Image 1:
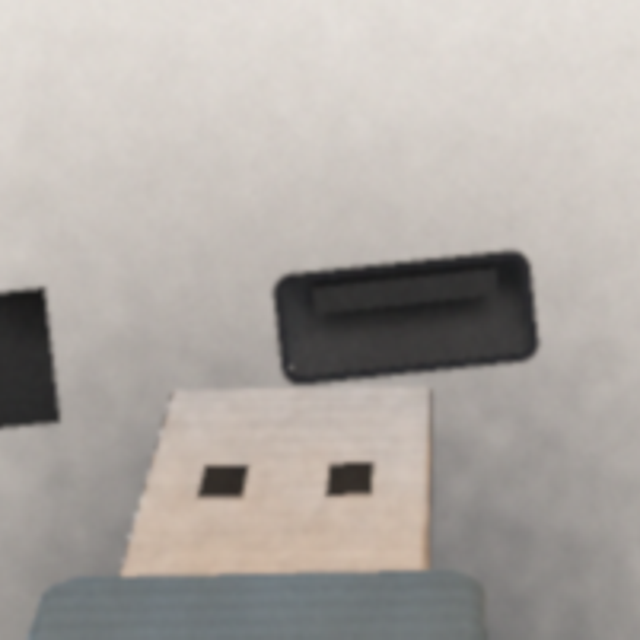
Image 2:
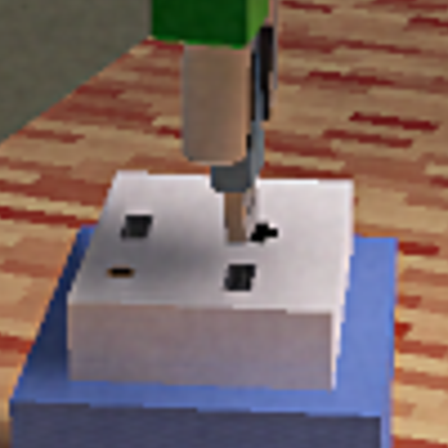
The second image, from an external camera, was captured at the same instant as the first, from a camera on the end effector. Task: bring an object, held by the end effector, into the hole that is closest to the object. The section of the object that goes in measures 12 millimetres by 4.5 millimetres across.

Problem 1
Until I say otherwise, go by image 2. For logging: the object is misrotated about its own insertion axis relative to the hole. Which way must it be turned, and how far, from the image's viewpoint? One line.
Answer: counterclockwise 6 degrees
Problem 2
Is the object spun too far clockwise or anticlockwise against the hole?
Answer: clockwise
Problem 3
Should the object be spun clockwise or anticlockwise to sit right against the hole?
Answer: anticlockwise
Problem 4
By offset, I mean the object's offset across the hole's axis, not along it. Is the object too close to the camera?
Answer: No.
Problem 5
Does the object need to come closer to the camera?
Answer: Yes.
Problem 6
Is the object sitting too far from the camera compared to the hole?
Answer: Yes
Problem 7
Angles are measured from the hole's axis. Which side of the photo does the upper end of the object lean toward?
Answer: The left.
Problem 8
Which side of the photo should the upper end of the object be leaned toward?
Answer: The right.
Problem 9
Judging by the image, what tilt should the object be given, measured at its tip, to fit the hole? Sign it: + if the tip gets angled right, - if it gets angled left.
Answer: -3°
